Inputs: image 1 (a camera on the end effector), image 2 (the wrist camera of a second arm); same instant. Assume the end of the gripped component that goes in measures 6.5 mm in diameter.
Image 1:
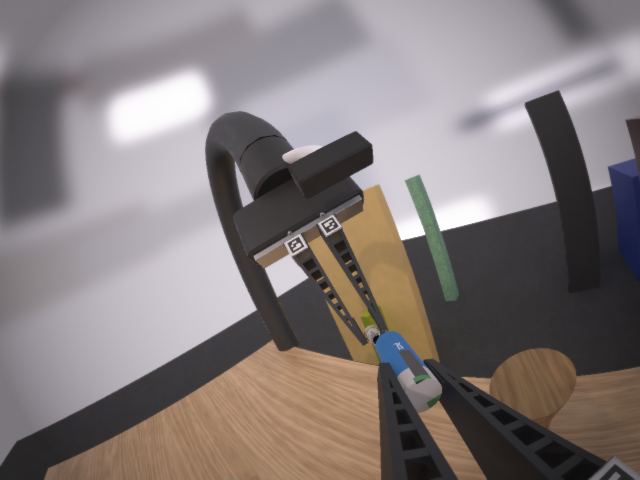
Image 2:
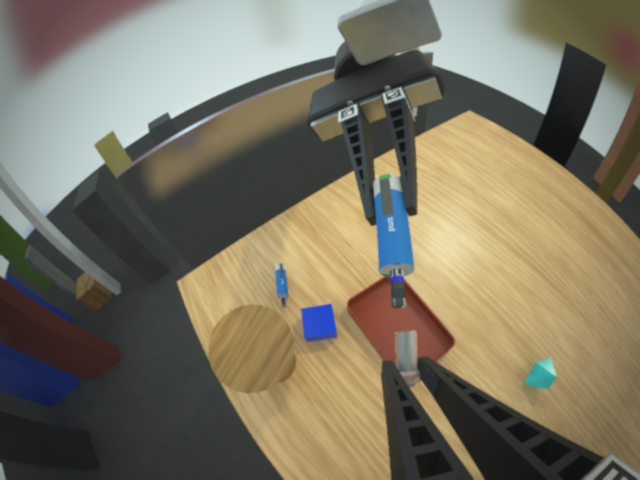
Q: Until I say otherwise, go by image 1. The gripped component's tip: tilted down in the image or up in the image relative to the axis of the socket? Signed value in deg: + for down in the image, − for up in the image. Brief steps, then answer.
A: Tip at [383, 334]
50 mm back along its center line: [405, 370]
If it were straight, that would be at [405, 355]
The difference has a component of 16.1 px down in the image
At about 1.96 px/mm, that's 16.1 / 1.96 = 8.2 mm
Its tail end leans asin(8.2 / 50) = 9° that way, so its tip points up in the image
Final answer: -9

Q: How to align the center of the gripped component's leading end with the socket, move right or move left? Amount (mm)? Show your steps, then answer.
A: Tip at [383, 334], socket at [377, 339]
Gap along the axis ≈ 11.5 mm
Pushed straight in, it lands at [379, 330]
Its miss has a component of 2.0 px right
Scale that way ≈ 1.4 px/mm
Offset = 2.0 / 1.4 = 1.4 mm
Final answer: left, 1.4 mm

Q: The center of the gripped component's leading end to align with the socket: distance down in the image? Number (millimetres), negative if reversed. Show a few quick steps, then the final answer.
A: Tip at [383, 334], socket at [377, 339]
Gap along the axis ≈ 11.5 mm
Pushed straight in, it lands at [379, 330]
Its miss has a component of 8.7 px up in the image
Scale that way ≈ 1.37 px/mm
Offset = 8.7 / 1.37 = 6.4 mm
Final answer: 6.4

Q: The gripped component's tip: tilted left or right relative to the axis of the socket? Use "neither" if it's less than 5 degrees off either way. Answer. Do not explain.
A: neither
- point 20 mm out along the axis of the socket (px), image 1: [383, 346]
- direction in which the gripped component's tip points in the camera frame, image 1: [0.02, 0.00, 1.00]
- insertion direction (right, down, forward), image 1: [0.04, 0.17, 0.99]
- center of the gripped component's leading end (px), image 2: [398, 306]
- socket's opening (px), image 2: [405, 331]
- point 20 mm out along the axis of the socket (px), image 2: [403, 289]
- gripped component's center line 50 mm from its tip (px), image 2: [391, 215]
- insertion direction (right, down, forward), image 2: [0.00, 0.93, -0.36]
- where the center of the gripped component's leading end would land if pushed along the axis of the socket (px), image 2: [399, 331]
